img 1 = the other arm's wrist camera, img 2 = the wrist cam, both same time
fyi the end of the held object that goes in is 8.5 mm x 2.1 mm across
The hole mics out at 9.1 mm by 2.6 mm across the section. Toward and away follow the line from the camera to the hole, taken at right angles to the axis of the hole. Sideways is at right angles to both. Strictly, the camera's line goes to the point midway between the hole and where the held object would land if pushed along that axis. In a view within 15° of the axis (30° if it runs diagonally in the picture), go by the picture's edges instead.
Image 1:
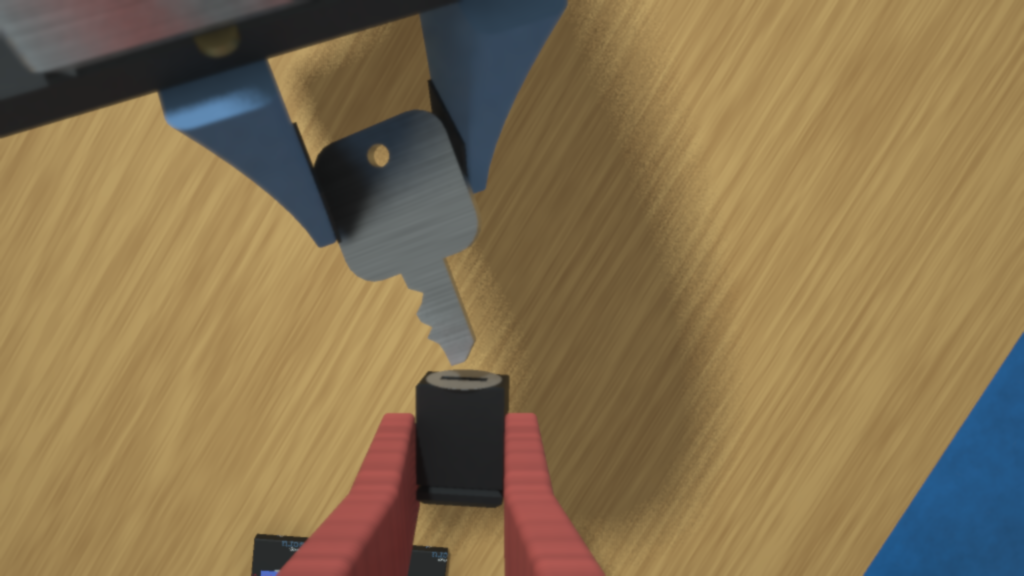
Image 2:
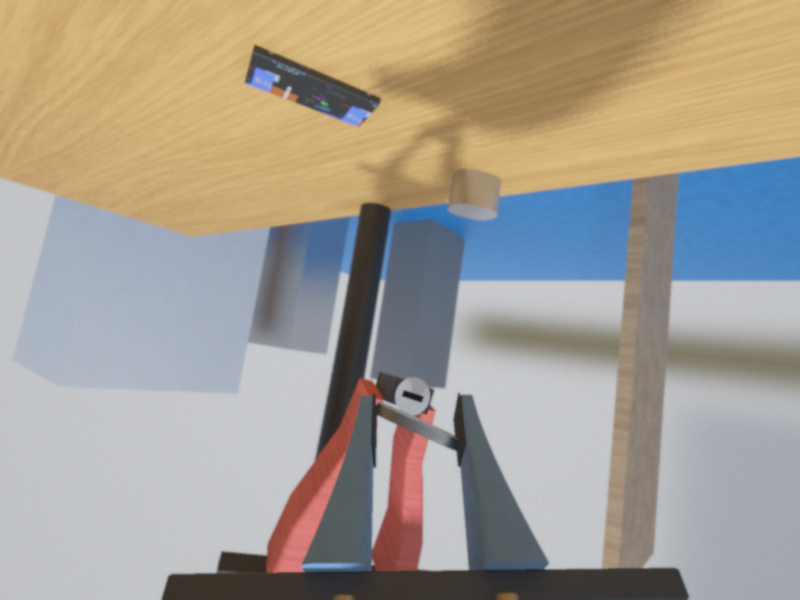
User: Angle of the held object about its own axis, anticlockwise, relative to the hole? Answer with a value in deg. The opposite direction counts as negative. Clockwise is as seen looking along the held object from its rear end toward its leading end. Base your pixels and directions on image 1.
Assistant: -6.0

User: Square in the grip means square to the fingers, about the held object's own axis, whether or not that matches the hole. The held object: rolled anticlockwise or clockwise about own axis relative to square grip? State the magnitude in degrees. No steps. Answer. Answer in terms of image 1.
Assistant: clockwise, 24.4 degrees

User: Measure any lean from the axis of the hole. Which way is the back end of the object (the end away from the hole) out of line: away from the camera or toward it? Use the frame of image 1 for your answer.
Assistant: Away from the camera

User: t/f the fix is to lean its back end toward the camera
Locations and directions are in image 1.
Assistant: true

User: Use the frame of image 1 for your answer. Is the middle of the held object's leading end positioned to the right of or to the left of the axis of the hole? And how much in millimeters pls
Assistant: left, 0.9 mm

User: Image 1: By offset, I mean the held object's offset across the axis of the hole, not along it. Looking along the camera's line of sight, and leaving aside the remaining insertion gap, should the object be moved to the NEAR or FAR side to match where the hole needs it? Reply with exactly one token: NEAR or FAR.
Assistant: FAR
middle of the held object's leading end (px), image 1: (459, 362)
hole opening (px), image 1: (464, 378)
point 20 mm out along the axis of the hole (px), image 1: (465, 276)
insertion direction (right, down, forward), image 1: [-0.02, 0.99, 0.14]
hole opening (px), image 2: (412, 396)
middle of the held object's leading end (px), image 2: (412, 418)
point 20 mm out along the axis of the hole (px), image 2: (434, 404)
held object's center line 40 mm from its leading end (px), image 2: (416, 426)
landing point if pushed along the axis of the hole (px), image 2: (407, 415)
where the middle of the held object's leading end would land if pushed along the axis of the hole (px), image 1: (459, 389)
